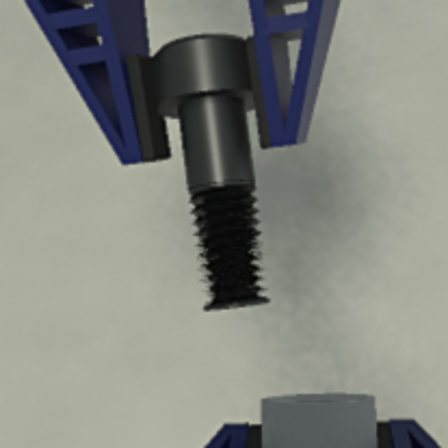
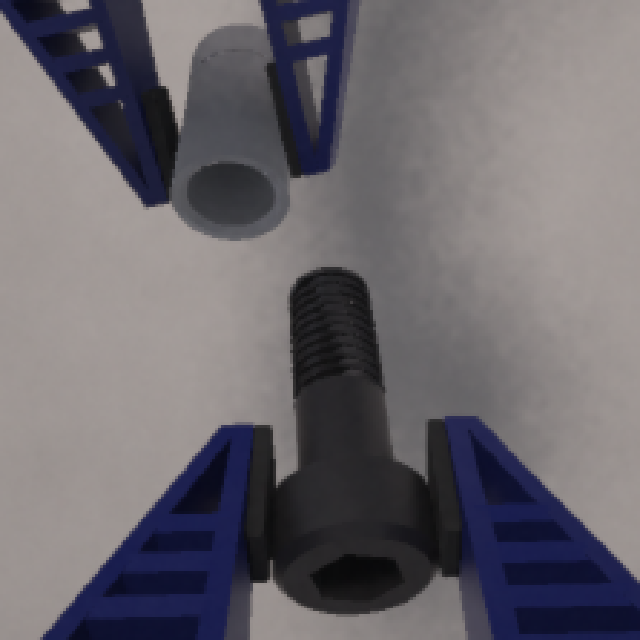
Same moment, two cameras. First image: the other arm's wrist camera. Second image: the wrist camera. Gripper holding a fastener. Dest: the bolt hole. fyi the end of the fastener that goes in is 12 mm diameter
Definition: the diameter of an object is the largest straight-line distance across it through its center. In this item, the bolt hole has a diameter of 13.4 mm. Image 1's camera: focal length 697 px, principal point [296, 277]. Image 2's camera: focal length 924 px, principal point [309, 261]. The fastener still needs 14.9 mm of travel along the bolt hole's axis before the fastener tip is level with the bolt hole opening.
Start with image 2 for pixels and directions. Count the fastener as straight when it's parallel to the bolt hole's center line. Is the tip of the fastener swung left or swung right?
It's swung left.

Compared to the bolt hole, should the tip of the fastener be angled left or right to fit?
Right.

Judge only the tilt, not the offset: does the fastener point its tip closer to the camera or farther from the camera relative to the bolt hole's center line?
farther

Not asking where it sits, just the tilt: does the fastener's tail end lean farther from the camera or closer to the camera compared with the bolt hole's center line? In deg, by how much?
closer, 6°

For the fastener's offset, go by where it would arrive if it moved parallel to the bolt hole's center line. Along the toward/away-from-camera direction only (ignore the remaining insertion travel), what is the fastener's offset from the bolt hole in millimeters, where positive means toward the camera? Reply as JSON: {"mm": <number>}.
{"mm": -3}

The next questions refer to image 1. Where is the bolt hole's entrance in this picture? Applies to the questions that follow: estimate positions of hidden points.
[318, 398]

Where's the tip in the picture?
[237, 307]

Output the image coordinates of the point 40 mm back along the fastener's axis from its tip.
[207, 74]

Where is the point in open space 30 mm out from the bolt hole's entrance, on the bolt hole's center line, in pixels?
[311, 208]

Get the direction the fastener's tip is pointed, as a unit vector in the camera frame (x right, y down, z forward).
[0.13, 0.99, -0.01]

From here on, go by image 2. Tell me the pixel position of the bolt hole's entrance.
[230, 199]

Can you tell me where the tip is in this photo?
[328, 294]

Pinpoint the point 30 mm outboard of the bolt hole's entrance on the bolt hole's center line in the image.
[213, 362]

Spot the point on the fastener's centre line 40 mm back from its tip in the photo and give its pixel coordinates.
[354, 545]

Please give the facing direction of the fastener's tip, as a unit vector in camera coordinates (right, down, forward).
[-0.06, -0.67, 0.74]

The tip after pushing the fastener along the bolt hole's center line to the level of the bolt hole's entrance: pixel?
[328, 220]

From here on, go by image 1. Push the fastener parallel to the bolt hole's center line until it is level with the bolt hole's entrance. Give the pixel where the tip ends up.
[239, 396]
